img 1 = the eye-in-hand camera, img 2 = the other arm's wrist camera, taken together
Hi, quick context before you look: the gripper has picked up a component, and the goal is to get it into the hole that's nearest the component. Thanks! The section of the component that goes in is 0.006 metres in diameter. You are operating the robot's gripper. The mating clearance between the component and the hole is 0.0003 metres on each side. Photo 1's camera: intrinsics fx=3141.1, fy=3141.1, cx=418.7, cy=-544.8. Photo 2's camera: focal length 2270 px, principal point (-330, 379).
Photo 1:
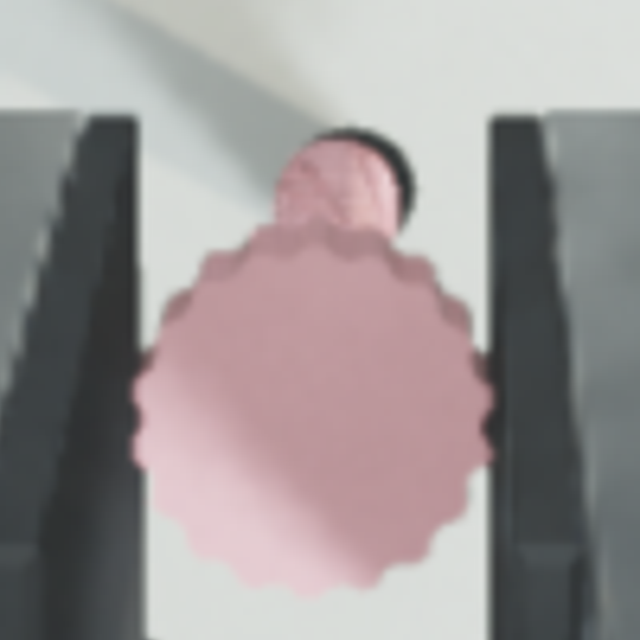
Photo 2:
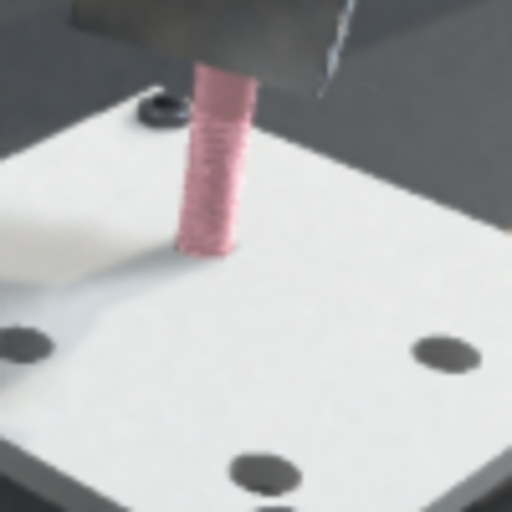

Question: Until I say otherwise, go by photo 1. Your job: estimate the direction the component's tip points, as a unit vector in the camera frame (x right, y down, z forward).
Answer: [0.00, -0.06, 1.00]

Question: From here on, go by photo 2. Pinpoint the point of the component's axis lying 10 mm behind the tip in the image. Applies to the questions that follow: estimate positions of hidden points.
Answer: (216, 159)

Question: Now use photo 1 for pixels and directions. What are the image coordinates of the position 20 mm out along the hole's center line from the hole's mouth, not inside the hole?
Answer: (341, 323)

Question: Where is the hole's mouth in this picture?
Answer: (352, 190)

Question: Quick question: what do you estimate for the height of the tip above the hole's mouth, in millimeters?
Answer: 0.2

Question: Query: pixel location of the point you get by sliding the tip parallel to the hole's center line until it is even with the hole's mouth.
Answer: (334, 194)

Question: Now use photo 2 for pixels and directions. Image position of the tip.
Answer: (204, 245)

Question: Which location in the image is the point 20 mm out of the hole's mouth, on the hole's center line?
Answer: (228, 66)

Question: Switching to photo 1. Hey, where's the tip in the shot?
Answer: (334, 195)

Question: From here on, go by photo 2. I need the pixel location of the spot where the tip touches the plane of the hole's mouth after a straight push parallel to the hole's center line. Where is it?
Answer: (204, 247)

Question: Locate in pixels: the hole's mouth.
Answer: (204, 242)

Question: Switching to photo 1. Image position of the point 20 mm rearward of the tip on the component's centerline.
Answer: (321, 329)
